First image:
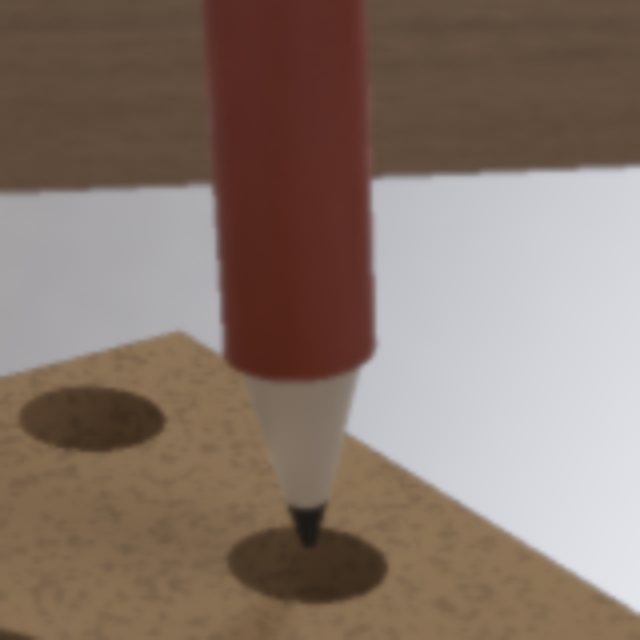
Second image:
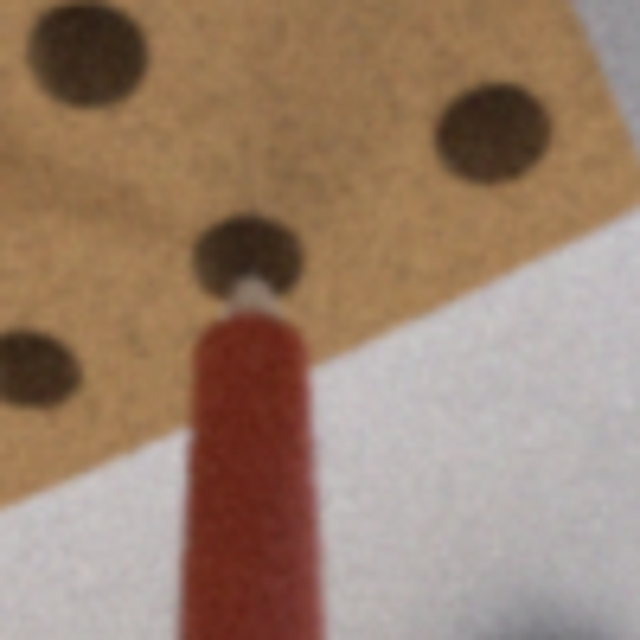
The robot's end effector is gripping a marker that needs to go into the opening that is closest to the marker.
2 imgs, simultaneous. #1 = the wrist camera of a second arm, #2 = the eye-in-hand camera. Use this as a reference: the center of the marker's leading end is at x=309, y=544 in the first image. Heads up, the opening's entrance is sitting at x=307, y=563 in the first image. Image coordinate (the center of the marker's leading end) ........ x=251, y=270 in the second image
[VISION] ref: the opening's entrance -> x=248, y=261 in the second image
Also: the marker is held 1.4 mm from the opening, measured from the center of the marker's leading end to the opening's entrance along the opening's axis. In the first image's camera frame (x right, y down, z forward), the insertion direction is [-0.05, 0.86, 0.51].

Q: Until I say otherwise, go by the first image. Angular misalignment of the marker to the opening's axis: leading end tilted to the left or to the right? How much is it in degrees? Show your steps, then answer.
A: Leading end at x=309, y=544
30 mm back along its center line: x=291, y=162
If it were straight, that would be at x=332, y=161
The difference has a component of 40.7 px to the left
At about 14.55 px/mm, that's 40.7 / 14.55 = 2.8 mm
Its back end leans asin(2.8 / 30) = 5° that way, so its leading end points to the right
Answer: 5° right

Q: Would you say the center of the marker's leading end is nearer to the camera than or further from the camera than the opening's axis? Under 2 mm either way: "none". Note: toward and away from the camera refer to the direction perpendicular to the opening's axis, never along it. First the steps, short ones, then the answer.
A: The first image: leading end at x=309, y=544, opening at x=307, y=563
The second image: leading end at x=251, y=270, opening at x=248, y=261
Let g be the gap along the axis, d the offset away from the first image's camera, and s the offset to the right in the first image
s ≈ 0.0 mm
In the first image it looks 1.4 mm out along the axis: 0.88 g + 0.48 d = 1.4
In the second image it looks 0.3 mm across the axis (right is positive): 0.99 d - 0.12 s = 0.3
Solving: g = 1.4 mm, d = 0.3 mm
Answer: none
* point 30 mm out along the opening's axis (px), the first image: x=330, y=182
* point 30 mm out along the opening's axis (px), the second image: x=248, y=466
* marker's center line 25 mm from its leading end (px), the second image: x=251, y=418
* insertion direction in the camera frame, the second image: [-0.01, -0.48, 0.88]
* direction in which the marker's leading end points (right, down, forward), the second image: [0.00, -0.40, 0.92]
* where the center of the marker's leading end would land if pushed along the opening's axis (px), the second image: x=251, y=262
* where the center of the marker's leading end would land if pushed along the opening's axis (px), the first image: x=307, y=561

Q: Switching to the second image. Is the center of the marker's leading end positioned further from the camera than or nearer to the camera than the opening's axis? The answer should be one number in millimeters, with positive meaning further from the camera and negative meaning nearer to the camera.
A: 0.1
